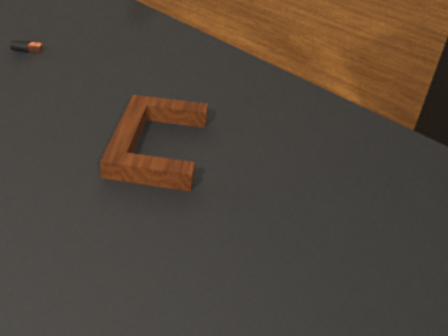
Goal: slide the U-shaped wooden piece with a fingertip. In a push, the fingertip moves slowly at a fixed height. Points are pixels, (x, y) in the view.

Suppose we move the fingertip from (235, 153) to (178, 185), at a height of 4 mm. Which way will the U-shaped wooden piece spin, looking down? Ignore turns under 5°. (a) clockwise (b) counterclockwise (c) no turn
a
